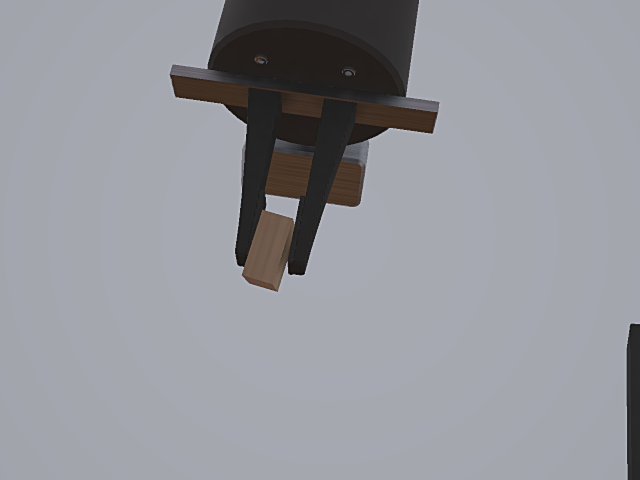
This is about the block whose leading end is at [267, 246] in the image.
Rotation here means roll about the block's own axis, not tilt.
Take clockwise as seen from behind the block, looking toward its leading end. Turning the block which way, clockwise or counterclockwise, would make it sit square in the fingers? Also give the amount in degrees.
8° clockwise
